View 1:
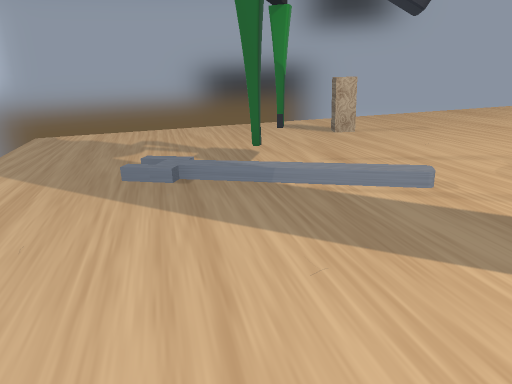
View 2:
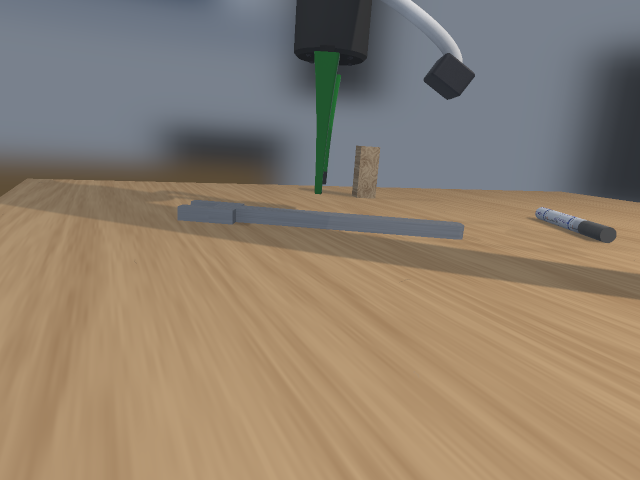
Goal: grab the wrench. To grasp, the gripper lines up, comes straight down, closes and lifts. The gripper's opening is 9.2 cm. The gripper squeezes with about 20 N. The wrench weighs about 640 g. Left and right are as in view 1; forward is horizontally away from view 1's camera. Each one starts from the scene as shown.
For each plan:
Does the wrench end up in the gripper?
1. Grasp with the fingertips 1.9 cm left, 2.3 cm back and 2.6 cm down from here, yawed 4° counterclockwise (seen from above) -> Yes
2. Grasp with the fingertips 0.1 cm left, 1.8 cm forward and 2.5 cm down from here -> No
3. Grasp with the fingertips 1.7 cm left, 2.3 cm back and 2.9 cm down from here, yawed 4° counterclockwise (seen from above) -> Yes
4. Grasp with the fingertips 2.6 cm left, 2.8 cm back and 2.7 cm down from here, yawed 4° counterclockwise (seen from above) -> Yes
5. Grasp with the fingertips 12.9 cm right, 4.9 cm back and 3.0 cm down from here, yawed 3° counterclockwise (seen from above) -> No
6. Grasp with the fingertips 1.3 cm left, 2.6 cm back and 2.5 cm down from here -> Yes
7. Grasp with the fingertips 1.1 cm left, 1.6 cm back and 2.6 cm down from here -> Yes
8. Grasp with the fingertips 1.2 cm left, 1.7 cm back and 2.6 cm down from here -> Yes
